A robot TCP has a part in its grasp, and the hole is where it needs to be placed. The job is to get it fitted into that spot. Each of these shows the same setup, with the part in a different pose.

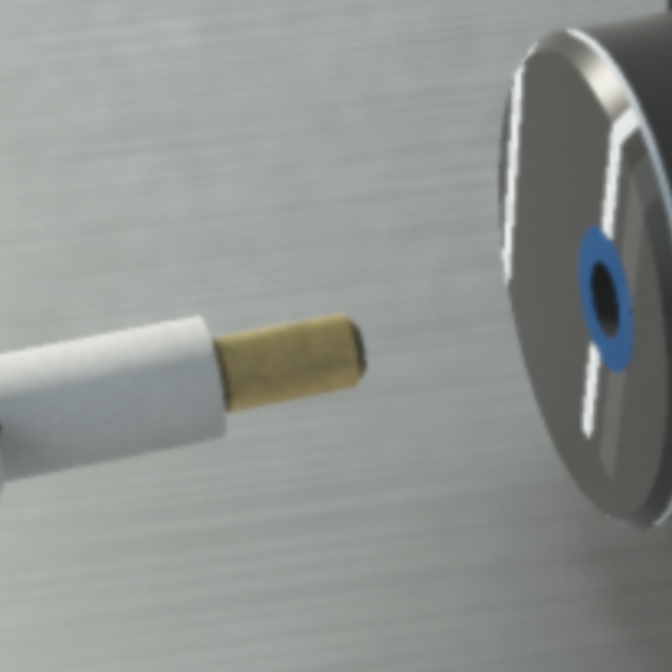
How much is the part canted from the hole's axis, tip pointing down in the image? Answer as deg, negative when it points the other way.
0
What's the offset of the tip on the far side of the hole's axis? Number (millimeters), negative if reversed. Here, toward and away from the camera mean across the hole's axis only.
0.1
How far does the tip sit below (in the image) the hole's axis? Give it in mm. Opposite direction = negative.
0.0
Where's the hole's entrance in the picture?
(605, 299)
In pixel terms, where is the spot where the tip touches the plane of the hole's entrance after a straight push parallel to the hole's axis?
(605, 300)

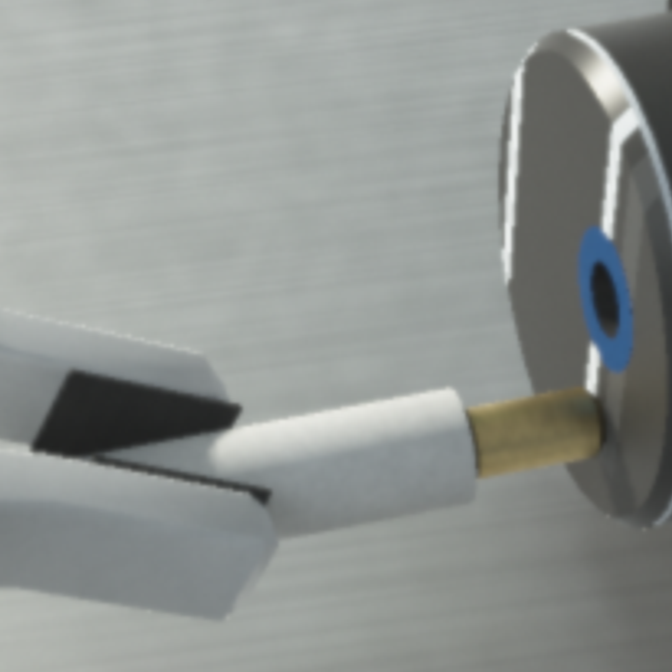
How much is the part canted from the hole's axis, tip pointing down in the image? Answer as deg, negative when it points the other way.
1
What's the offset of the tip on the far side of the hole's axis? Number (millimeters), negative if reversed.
6.3
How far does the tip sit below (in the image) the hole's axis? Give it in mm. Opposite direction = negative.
8.6
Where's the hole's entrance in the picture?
(605, 299)
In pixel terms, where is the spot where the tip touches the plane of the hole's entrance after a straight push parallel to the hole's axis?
(600, 419)
